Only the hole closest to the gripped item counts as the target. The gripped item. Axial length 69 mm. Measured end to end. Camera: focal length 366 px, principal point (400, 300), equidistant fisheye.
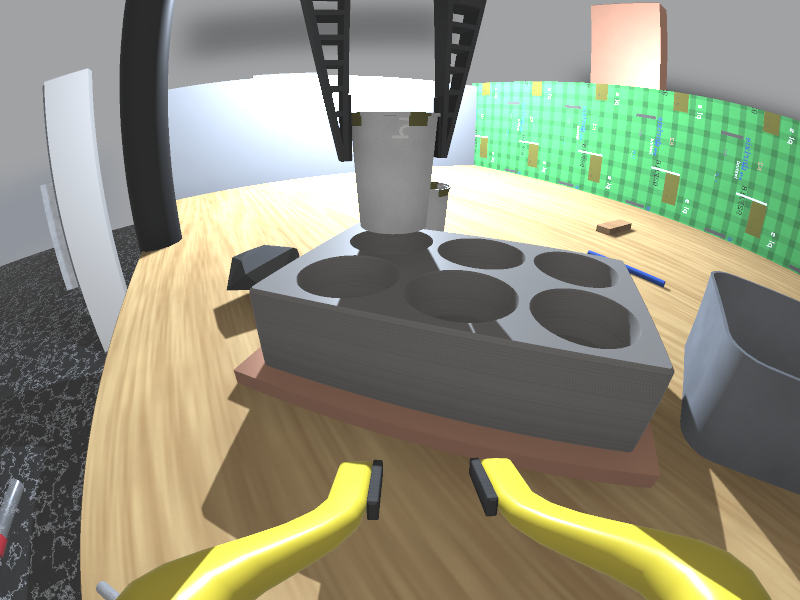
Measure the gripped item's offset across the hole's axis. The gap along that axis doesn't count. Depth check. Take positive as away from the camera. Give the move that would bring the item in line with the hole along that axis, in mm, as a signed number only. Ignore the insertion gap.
+3.5
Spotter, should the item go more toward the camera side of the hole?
No
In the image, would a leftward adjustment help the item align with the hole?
Yes
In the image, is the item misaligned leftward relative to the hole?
No
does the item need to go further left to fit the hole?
yes
